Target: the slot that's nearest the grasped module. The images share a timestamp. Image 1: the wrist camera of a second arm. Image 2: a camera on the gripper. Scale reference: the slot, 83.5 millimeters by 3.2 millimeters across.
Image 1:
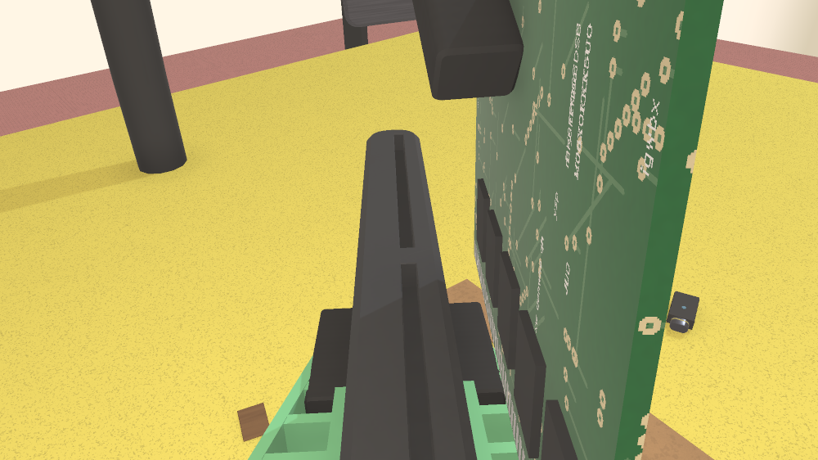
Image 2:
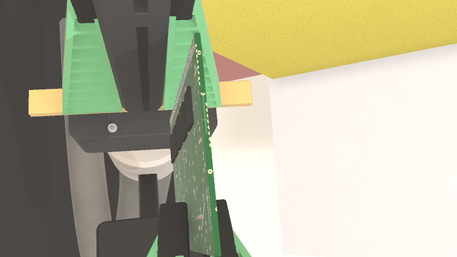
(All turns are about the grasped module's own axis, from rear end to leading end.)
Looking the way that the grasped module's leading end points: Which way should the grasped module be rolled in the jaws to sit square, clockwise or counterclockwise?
Counterclockwise
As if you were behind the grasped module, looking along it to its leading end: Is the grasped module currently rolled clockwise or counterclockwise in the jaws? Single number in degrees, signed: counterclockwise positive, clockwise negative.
-8
